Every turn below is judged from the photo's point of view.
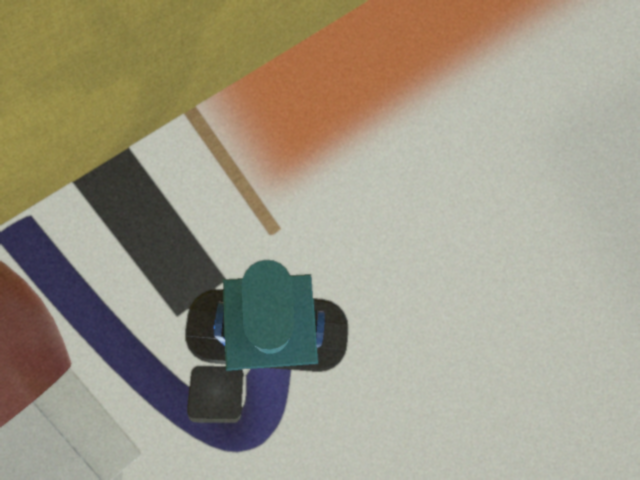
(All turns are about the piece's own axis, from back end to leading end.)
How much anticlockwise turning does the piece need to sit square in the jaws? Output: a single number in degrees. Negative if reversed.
-9

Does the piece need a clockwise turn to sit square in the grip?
yes
